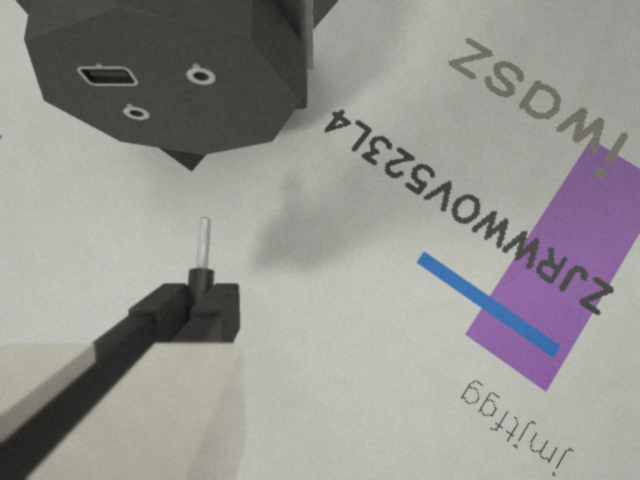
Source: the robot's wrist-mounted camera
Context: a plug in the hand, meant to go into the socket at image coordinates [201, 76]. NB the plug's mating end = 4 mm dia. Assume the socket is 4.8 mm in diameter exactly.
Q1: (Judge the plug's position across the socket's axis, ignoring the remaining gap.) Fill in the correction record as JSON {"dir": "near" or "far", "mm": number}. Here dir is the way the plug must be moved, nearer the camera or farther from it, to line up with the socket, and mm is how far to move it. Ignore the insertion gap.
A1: {"dir": "near", "mm": 26.3}

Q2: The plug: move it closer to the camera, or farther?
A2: Closer

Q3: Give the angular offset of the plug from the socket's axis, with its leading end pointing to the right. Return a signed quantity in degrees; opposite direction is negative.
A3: +0.4

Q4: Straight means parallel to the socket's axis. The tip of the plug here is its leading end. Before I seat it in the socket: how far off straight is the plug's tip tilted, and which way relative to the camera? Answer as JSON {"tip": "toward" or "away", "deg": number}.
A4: {"tip": "away", "deg": 2.6}
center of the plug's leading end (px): (205, 218)
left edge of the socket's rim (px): (192, 75)
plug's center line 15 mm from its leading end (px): (202, 261)
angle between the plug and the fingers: 64.8 degrees
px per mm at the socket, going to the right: 3.5
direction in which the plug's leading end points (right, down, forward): [-0.01, -0.96, 0.28]
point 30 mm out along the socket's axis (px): (194, 170)
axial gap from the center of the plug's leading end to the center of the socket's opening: 36.4 mm
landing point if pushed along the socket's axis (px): (211, 120)
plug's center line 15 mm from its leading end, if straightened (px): (202, 262)
